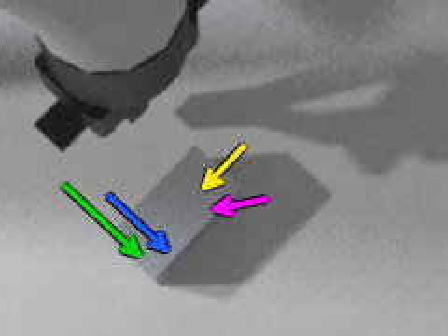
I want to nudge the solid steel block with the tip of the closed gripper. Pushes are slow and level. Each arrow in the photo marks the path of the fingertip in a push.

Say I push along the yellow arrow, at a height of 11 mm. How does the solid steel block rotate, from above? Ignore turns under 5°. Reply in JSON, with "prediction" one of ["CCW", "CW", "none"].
{"prediction": "none"}
